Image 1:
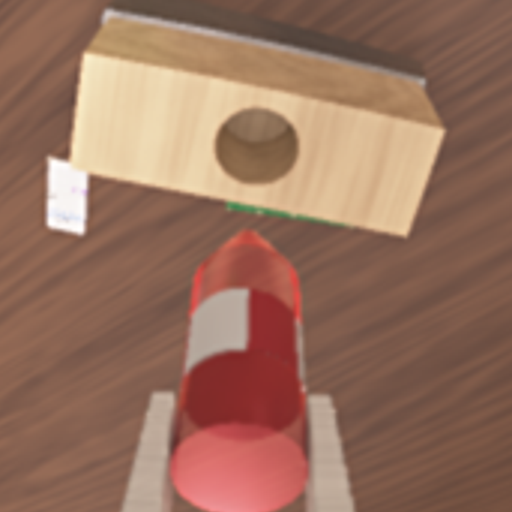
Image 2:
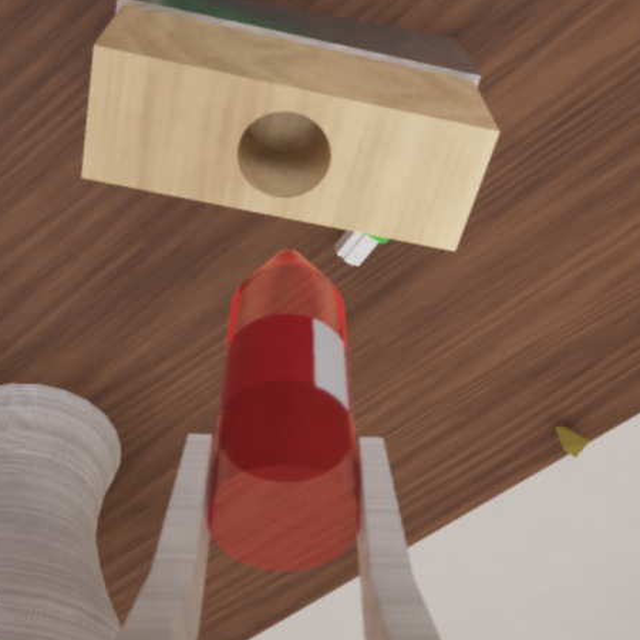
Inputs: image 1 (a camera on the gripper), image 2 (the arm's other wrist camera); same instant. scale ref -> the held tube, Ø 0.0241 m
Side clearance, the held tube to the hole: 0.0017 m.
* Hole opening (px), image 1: (256, 147)
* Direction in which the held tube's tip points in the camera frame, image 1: [0.02, -0.52, 0.85]
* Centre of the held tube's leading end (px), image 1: (247, 240)
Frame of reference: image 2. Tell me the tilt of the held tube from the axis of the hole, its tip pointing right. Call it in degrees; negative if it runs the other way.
0
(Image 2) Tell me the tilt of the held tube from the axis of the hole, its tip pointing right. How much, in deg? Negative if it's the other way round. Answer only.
0
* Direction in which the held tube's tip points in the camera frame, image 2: [0.01, -0.53, 0.85]
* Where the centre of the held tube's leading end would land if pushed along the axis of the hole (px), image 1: (250, 145)
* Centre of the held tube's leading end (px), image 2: (288, 259)
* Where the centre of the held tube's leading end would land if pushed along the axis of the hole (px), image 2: (291, 157)
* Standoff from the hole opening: 58.1 mm
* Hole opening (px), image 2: (284, 155)
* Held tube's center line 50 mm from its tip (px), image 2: (286, 401)
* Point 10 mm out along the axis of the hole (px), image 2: (283, 170)
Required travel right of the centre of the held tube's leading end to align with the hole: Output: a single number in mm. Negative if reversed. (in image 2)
-2.1
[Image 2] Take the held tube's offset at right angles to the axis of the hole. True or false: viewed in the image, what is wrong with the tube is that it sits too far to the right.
True
